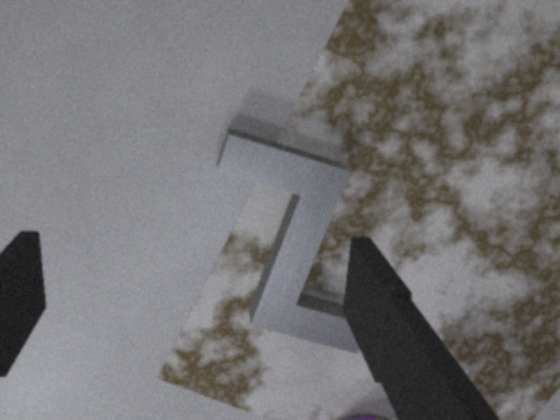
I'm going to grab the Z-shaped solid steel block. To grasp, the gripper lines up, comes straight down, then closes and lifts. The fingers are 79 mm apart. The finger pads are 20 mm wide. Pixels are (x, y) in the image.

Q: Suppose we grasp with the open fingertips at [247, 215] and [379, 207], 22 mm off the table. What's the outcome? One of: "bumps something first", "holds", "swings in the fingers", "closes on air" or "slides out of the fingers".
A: closes on air
